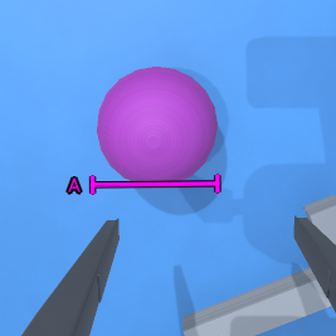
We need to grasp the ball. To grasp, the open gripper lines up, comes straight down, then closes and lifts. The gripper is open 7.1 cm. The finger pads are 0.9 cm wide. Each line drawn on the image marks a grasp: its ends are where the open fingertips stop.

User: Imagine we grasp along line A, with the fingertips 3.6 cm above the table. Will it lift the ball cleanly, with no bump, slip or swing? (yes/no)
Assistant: no
